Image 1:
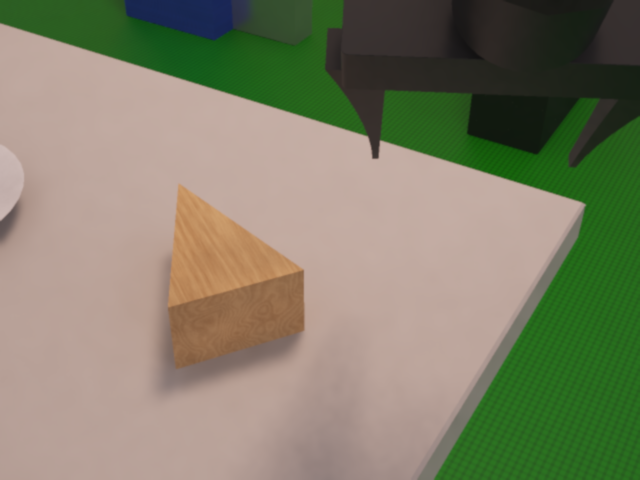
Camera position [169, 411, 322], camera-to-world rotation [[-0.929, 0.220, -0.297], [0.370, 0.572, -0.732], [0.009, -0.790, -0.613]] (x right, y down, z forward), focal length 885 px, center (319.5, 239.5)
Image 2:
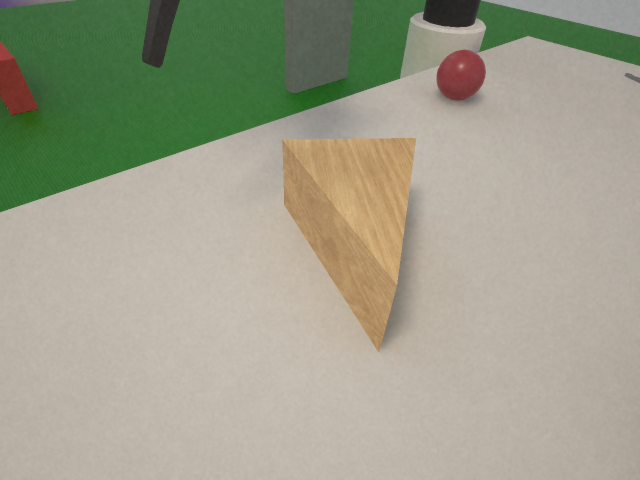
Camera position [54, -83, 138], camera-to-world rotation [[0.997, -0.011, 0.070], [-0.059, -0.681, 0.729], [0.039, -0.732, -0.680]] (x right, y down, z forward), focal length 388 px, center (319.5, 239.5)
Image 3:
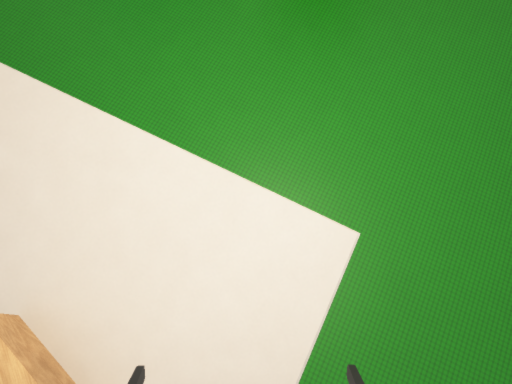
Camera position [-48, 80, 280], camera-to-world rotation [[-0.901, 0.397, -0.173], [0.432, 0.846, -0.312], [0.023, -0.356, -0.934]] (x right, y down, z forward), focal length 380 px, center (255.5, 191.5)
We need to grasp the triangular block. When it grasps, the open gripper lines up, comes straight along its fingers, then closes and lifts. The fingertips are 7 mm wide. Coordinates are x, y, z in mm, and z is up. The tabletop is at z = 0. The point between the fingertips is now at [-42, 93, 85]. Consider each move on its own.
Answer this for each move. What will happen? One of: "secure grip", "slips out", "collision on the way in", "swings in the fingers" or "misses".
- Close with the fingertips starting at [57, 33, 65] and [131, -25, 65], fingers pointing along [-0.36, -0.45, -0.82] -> misses
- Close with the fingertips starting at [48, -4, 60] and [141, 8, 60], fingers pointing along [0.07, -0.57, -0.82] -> misses
